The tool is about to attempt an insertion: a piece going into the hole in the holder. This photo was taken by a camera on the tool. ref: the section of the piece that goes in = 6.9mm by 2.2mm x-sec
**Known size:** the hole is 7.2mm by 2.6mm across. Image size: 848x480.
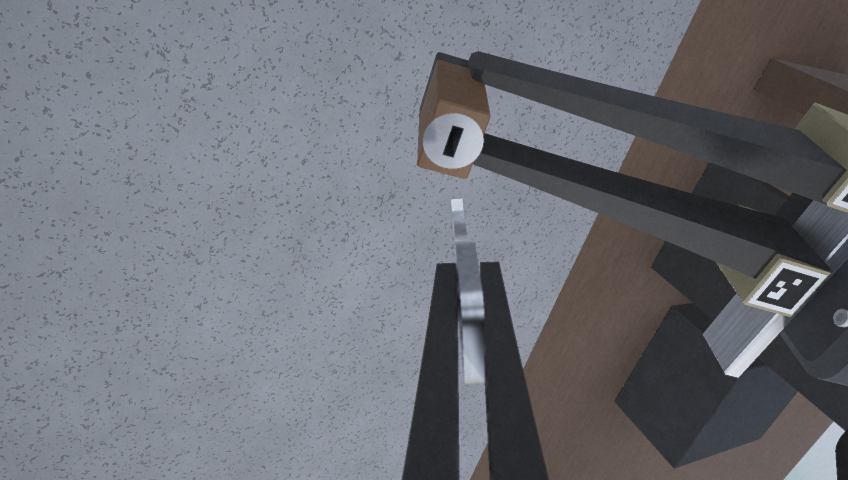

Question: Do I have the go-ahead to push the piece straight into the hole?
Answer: No. Twist the piece 20° clockwise, as seen from its back end. Shift the piece 9 mm toward the camera. Then slide it straight in.
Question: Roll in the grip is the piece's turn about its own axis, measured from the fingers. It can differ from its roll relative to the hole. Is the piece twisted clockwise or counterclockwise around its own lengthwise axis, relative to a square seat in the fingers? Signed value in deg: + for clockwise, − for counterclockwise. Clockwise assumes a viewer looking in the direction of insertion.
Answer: 0
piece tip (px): (456, 203)
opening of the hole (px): (453, 141)
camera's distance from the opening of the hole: 13.5 cm
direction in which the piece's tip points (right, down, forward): [-0.02, -0.58, 0.81]
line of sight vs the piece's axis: 32°
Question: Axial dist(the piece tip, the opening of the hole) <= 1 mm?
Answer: no
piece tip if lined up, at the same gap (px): (454, 164)
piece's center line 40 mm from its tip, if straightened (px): (464, 338)
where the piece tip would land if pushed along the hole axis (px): (454, 178)
